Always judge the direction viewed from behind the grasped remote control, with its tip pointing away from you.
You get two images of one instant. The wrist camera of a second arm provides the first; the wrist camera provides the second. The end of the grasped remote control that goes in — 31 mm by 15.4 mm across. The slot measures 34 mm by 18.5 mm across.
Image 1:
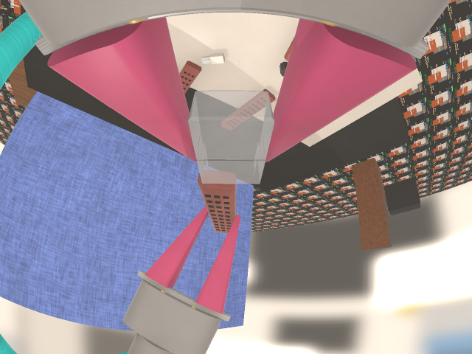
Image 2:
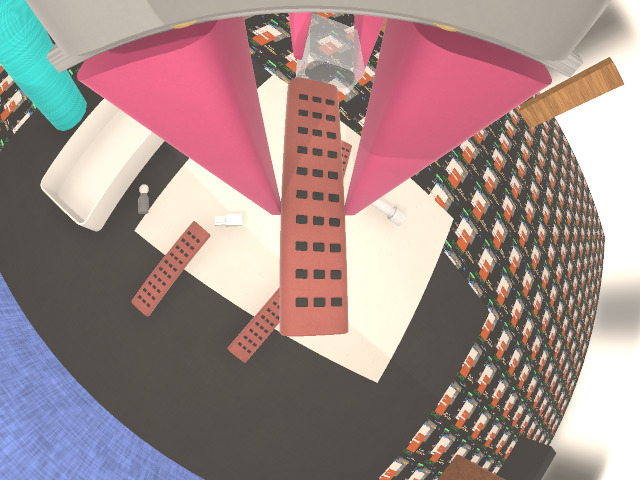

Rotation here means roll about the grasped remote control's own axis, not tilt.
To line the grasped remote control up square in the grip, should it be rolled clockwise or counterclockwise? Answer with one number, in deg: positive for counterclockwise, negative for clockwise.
+17

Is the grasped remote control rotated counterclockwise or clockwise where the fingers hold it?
Clockwise

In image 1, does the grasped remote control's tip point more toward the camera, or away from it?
Toward
